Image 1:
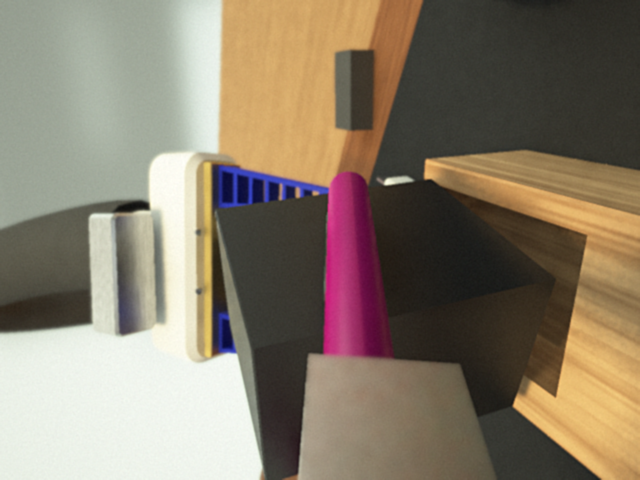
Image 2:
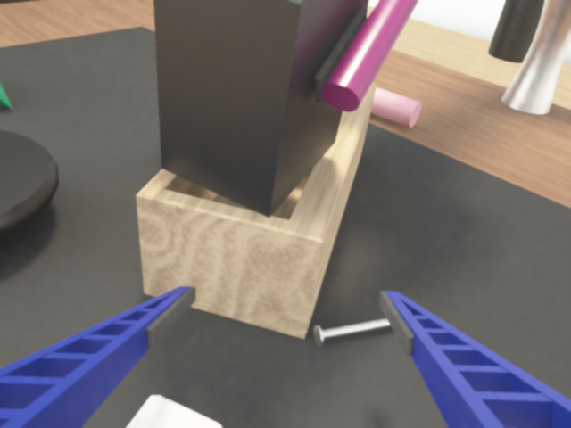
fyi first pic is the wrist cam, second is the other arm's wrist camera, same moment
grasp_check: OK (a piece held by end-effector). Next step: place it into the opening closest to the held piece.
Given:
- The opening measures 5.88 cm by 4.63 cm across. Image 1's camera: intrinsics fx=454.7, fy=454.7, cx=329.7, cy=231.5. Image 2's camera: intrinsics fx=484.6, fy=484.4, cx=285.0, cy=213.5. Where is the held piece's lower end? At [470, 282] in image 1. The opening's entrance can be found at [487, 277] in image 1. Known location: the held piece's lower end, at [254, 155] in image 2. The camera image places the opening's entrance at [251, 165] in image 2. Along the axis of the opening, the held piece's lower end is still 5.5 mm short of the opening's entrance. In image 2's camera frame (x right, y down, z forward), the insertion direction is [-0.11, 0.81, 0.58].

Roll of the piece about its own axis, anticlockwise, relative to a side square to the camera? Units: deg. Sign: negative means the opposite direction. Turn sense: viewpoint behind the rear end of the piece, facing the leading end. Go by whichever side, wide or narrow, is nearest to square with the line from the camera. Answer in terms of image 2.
-27
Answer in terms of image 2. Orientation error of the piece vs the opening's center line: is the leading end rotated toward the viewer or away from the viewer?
away
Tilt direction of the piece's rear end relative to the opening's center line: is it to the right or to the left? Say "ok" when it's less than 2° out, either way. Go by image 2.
ok
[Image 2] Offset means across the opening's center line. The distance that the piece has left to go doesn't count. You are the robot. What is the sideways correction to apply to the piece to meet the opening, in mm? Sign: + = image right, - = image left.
-0.8 mm
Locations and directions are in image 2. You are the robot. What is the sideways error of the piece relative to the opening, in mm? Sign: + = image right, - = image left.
+0.8 mm
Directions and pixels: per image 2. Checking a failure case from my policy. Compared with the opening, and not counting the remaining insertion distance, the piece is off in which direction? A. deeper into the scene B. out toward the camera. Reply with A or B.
B
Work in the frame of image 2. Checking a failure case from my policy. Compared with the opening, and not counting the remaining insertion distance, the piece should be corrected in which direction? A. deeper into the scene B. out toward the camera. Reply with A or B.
A
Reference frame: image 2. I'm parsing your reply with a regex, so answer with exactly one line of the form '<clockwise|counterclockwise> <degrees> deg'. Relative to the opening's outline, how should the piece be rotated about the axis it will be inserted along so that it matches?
counterclockwise 12 deg
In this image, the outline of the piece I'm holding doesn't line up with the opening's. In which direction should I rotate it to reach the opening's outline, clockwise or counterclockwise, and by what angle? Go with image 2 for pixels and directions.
Counterclockwise, 12°.
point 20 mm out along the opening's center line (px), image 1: [433, 289]
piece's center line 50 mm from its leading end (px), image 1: [313, 317]
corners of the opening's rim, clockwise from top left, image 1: [433, 183], [587, 235], [556, 398], [425, 303]
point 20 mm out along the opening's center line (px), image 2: [255, 119]
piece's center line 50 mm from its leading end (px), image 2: [268, 27]
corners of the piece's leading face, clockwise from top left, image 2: [163, 169], [244, 107], [333, 143], [268, 217]
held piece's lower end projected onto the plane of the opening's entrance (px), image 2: [253, 167]
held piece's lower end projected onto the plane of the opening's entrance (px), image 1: [484, 279]
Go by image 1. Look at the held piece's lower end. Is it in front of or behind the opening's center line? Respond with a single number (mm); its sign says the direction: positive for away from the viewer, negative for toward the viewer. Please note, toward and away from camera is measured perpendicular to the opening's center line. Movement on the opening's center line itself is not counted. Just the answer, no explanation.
1.5
